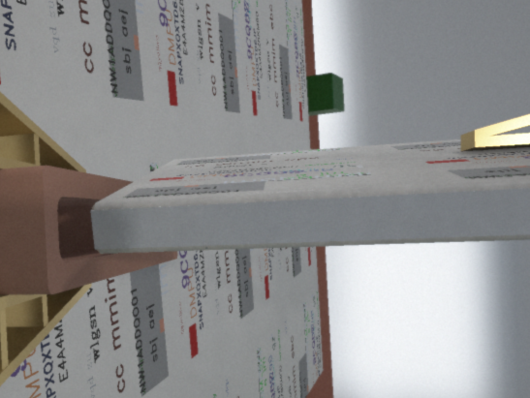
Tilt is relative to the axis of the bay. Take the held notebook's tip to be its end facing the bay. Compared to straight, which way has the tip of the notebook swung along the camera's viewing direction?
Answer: Toward the camera

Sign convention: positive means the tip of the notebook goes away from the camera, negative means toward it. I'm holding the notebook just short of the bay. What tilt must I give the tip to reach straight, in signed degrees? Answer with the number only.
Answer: 3

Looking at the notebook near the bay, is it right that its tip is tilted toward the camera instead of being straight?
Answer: Yes

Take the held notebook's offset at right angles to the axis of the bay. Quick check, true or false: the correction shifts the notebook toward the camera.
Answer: False

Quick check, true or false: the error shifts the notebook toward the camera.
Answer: True

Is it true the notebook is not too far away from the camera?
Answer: Yes

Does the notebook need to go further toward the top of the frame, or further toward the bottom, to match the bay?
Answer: Further toward the bottom
